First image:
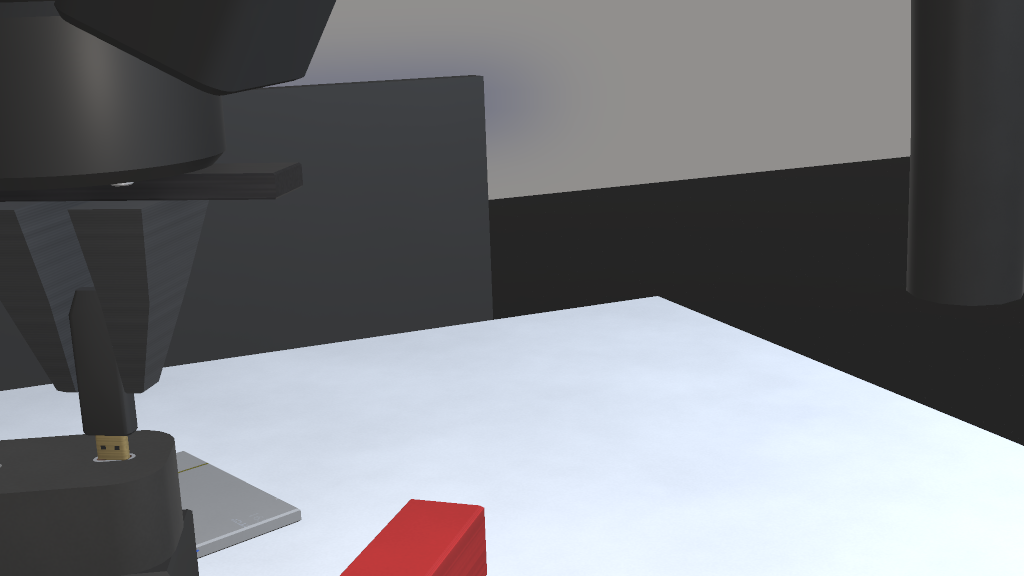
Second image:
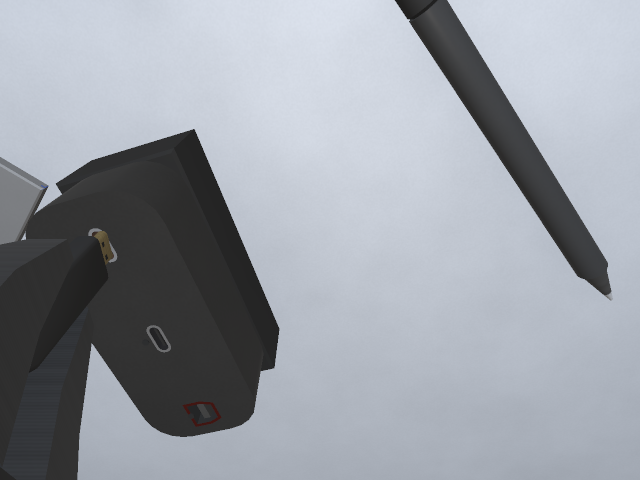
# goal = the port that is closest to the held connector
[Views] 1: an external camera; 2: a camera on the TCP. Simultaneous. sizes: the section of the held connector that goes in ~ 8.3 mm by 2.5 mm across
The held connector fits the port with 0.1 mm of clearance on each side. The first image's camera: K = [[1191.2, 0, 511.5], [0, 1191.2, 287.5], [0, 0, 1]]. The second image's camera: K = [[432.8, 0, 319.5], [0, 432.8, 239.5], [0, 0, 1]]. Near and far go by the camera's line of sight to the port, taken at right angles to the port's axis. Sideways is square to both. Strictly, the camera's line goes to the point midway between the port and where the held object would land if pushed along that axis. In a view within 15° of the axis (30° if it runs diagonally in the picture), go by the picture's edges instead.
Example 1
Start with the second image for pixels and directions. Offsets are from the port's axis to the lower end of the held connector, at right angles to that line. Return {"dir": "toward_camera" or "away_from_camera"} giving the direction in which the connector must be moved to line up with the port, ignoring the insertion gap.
{"dir": "away_from_camera"}
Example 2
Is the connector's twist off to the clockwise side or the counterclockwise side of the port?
clockwise
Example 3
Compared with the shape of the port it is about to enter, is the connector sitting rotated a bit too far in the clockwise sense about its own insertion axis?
Yes
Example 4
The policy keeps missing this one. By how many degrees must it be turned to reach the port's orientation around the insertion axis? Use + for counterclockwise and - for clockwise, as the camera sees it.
16°
